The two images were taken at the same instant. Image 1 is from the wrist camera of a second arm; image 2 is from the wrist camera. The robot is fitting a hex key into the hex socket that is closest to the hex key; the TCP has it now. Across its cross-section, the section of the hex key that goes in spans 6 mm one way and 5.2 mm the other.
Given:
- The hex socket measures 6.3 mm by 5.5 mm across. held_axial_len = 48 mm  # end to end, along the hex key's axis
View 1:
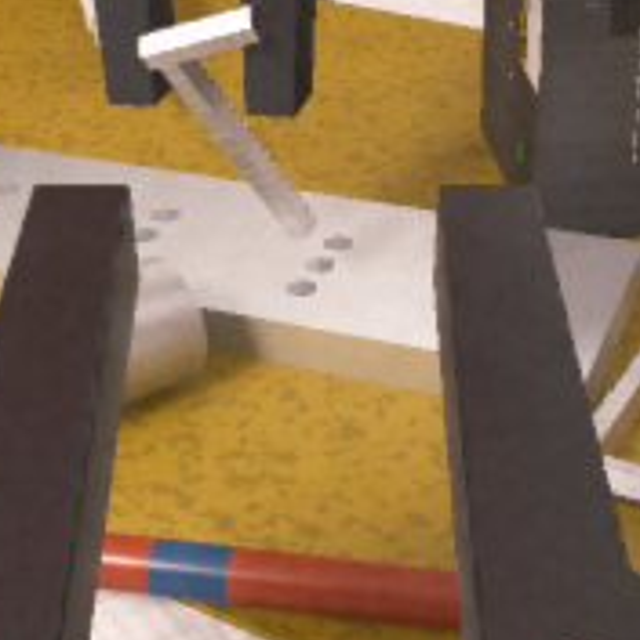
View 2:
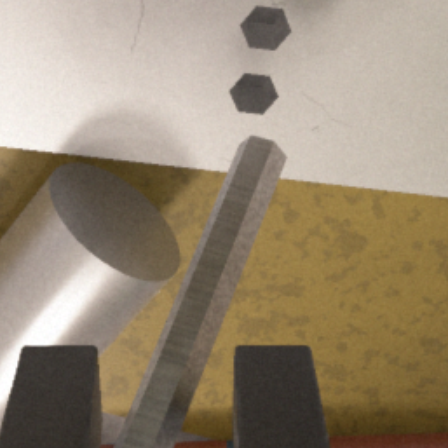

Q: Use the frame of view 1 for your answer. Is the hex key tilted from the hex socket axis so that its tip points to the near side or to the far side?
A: far side
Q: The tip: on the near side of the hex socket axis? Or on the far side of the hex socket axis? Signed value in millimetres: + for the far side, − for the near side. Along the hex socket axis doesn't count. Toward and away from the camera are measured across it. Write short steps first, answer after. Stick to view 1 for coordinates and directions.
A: View 1: tip at (303, 227), hex socket at (301, 288)
View 2: tip at (263, 148), hex socket at (253, 94)
Let g be the gap along the axis, d the offset away from view 1's camera, and s the offset to the right in view 1
s ≈ 0.6 mm
In view 1 it looks 10.1 mm out along the axis: 0.87 g + 0.49 d = 10.1
In view 2 it looks 6.3 mm out along the axis: 0.48 g - 0.86 d - 0.15 s = 6.3
Solving: g = 12.0 mm, d = -0.7 mm
Final answer: -0.7
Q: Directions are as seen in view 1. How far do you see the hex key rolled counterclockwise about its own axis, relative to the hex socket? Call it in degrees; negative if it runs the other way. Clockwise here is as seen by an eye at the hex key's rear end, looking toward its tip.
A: 8
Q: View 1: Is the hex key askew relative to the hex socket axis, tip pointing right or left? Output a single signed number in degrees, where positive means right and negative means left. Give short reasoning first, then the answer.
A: Tip at (303, 227)
30 mm back along its center line: (215, 112)
If it were straight, that would be at (299, 60)
The difference has a component of 83.7 px left
At about 6.36 px/mm, that's 83.7 / 6.36 = 13.2 mm
Its rear end leans asin(13.2 / 30) = 26° that way, so its tip points right
Final answer: 26
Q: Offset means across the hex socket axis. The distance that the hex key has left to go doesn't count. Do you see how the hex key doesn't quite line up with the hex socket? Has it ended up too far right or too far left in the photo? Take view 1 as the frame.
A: It's ended up too far right.
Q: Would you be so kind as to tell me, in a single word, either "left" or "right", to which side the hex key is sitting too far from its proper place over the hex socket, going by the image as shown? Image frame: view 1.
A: right
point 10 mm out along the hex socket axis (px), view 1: (300, 236)
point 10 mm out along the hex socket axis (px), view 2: (256, 135)
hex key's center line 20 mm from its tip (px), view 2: (205, 292)
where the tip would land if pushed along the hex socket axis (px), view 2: (259, 98)
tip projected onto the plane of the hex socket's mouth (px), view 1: (305, 290)
